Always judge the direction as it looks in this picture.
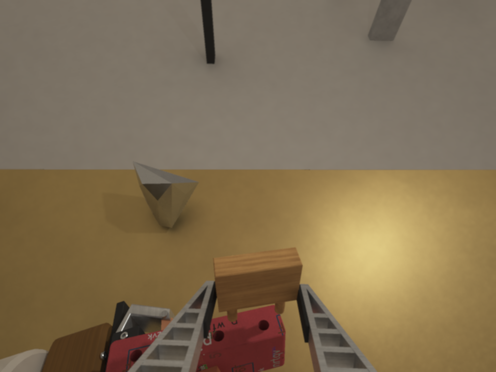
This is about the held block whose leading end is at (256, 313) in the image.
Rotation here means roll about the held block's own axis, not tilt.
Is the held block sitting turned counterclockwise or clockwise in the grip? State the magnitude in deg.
Counterclockwise, 12°
